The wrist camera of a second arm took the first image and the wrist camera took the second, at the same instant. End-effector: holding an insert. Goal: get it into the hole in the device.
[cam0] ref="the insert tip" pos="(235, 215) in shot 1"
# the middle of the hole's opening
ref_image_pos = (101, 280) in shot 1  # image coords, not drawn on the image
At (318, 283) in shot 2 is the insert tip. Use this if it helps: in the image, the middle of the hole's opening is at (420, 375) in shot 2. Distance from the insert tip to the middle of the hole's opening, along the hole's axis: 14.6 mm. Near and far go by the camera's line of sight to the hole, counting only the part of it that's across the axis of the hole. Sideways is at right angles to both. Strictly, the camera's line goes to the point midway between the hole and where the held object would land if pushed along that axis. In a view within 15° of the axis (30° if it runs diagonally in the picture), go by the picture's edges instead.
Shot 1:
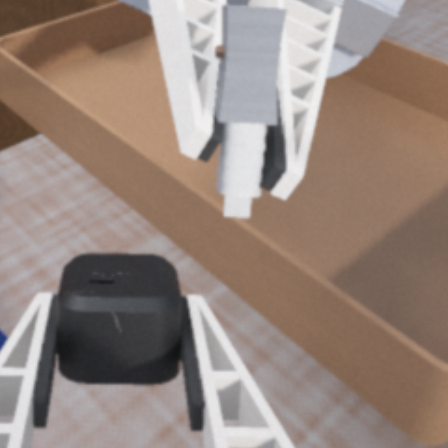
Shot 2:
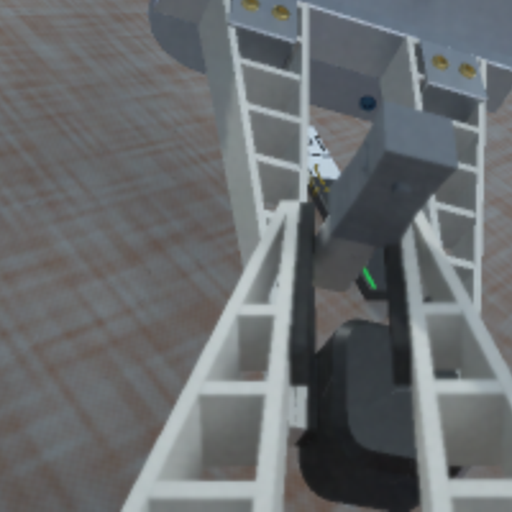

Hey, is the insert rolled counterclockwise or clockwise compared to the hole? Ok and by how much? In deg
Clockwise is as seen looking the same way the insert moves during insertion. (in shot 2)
0 degrees

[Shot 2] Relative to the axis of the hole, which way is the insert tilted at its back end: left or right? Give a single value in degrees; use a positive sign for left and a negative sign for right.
2

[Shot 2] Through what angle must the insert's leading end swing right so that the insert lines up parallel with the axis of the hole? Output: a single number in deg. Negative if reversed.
-2

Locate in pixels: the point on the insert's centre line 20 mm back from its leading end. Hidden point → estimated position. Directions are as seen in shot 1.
(244, 109)

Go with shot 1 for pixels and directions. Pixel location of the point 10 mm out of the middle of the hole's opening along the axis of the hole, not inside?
(101, 231)

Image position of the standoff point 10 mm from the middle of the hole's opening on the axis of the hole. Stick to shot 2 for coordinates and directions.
(448, 348)

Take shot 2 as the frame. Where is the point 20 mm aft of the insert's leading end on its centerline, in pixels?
(366, 211)

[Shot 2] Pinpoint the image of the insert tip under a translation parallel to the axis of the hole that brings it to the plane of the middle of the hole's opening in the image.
(283, 327)

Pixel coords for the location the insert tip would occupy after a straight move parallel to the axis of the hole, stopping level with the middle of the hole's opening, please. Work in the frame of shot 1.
(233, 290)

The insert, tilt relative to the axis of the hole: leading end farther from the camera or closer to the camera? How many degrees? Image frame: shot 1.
0 degrees

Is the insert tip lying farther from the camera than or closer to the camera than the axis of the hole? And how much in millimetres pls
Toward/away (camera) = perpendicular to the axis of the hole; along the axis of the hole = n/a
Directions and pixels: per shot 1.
1 mm closer

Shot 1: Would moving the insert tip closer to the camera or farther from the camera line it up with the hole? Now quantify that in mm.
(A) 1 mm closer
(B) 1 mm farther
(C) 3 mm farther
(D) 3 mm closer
B
